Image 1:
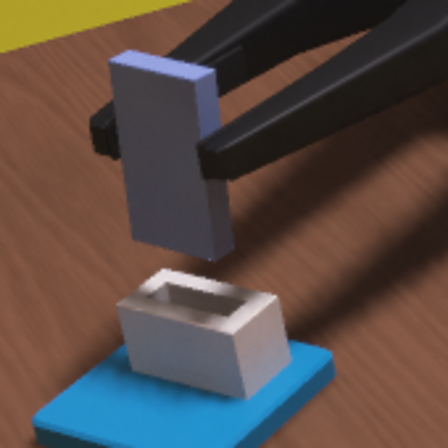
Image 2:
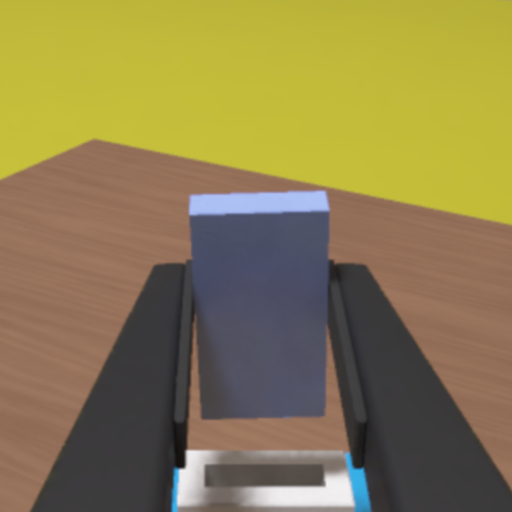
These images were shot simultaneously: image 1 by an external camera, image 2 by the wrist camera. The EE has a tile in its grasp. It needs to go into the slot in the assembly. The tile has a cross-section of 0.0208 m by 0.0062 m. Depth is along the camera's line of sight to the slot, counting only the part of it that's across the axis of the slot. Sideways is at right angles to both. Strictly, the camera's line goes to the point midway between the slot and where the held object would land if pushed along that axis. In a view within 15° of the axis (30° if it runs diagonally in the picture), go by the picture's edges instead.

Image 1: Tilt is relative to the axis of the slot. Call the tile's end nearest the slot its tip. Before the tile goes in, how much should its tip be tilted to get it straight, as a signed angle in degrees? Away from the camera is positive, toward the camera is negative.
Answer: +3°

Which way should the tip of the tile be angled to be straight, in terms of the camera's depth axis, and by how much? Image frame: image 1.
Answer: Away from the camera, 3°

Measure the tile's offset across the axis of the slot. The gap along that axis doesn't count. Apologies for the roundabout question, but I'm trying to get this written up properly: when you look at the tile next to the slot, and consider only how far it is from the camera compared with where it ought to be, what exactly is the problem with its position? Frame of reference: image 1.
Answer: It's too close to the camera

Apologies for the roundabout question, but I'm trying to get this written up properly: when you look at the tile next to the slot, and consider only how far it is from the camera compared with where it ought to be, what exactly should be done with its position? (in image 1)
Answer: Move it farther from the camera

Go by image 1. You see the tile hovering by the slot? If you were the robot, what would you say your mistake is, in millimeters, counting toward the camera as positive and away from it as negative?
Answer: +0.9 mm

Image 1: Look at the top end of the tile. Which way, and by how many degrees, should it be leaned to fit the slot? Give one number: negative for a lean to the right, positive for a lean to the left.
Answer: +5°

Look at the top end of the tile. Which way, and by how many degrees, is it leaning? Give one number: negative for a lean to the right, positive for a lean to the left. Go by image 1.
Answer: -5°
